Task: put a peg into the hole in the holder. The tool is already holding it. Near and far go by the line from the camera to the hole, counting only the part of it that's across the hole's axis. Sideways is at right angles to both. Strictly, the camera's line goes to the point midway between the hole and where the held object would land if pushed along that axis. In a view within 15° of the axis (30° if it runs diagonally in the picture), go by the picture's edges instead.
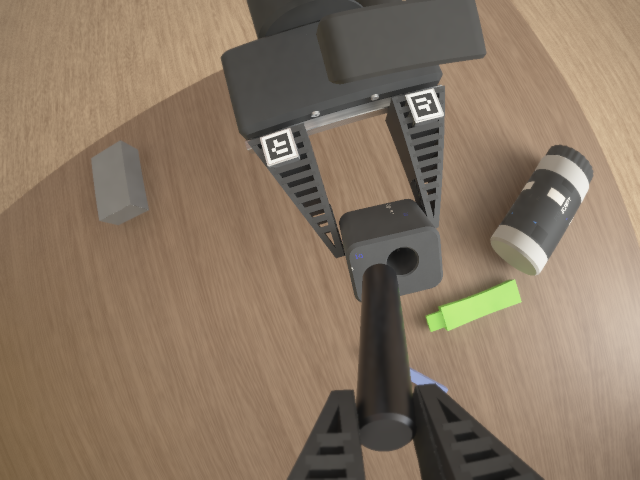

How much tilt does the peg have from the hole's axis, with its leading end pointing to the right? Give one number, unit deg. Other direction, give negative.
6

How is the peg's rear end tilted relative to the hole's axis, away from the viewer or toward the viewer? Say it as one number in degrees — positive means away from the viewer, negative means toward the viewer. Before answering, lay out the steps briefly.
If it were straight, the peg would be seen about 34° from end-on
It's seen about 27° from end-on
Its rear end leans 34 - 27 = 7° toward the viewer, so its leading end points away from the viewer
Answer: -7

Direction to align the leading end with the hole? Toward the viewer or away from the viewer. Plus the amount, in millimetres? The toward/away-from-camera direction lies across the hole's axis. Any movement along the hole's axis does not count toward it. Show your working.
Leading end at (379, 278), hole at (402, 262)
Gap along the axis ≈ 17.6 mm
Pushed straight in, it lands at (373, 258)
Its miss has a component of 14.5 px toward the viewer
Scale that way ≈ 1.79 px/mm
Offset = 14.5 / 1.79 = 8.1 mm
Answer: 8.1 mm away
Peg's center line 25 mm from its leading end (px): (381, 308)
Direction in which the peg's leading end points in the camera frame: [0.12, -0.35, 0.93]
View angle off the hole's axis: 33 degrees
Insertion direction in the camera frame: [-0.03, -0.43, 0.90]
